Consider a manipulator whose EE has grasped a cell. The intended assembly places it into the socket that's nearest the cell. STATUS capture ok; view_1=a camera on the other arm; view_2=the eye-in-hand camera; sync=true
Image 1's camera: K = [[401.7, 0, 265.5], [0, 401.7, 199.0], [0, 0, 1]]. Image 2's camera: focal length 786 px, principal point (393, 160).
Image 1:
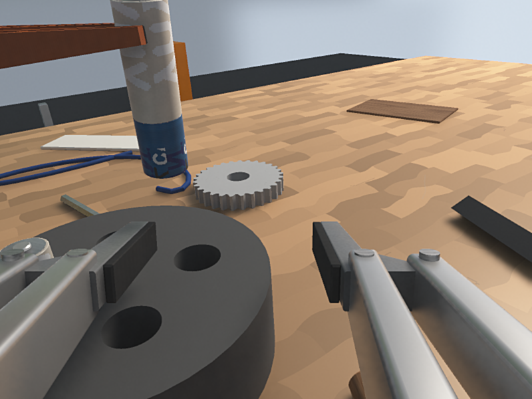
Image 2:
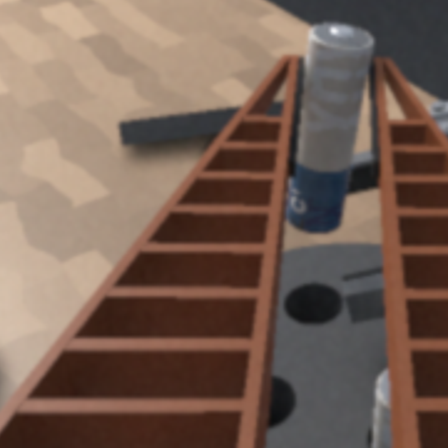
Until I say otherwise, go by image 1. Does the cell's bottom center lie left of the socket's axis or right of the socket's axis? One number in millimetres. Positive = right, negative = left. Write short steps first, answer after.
Bottom at (166, 168), socket at (197, 257)
Gap along the axis ≈ 34.8 mm
Pushed straight in, it lands at (181, 257)
Its miss has a component of 15.2 px left
Scale that way ≈ 2.82 px/mm
Offset = 15.2 / 2.82 = 5.4 mm
Final answer: -5.4
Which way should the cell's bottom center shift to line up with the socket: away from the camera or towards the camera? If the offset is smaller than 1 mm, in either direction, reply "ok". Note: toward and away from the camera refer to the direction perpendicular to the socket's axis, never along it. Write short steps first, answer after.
Image 1: bottom at (166, 168), socket at (197, 257)
Image 2: bottom at (313, 218), socket at (313, 303)
Let g be the gap along the axis, d the offset away from image 1's camera, and s the offset to the right in image 1
s ≈ -5.4 mm
In image 1 it looks 29.9 mm out along the axis: 0.84 g + 0.55 d + 0.01 s = 29.9
In image 2 it looks 0.0 mm across the axis (right is positive): -0.96 d - 0.29 s = 0.0
Solving: g = 34.6 mm, d = 1.6 mm
Final answer: towards
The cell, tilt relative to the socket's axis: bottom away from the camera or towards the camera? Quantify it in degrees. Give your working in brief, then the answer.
Bottom at (166, 168)
30 mm back along its center line: (151, 75)
If it were straight, that would be at (149, 72)
The difference has a component of 2.0 px towards the camera
At about 0.51 px/mm, that's 2.0 / 0.51 = 3.9 mm
Its back end leans asin(3.9 / 30) = 7° that way, so its bottom points away from the camera
Final answer: 7 degrees away
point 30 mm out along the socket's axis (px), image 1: (185, 181)
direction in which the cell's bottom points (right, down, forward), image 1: [0.00, 0.83, 0.55]
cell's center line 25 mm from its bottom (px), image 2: (327, 132)
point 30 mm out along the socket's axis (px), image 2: (314, 220)
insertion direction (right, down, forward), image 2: [-0.06, 0.83, 0.55]
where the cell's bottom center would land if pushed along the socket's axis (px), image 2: (313, 317)
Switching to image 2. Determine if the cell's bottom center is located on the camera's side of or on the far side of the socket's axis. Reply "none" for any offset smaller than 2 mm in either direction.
camera's side
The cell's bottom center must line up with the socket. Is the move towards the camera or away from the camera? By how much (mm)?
5.6 mm away
